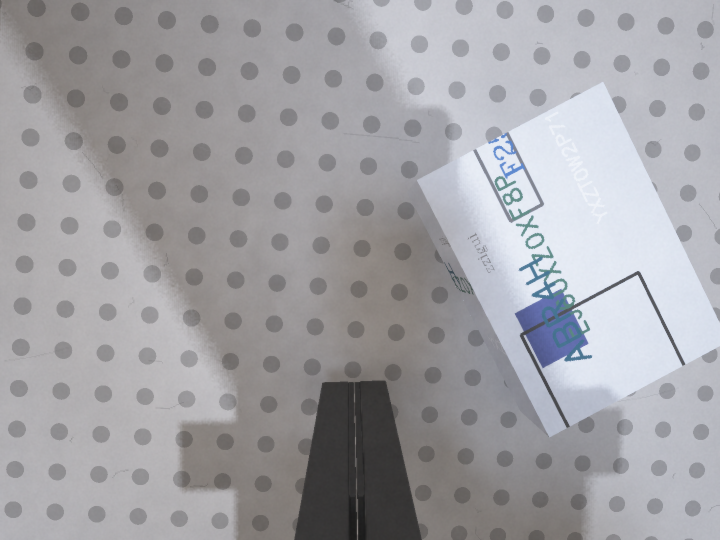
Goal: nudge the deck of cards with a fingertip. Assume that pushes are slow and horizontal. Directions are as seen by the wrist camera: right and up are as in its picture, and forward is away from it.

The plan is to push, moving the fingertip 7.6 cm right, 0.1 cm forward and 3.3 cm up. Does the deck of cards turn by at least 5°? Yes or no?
Yes

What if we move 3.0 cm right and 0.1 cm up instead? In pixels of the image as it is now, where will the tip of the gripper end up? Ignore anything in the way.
(456, 411)

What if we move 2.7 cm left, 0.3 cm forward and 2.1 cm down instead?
(264, 477)
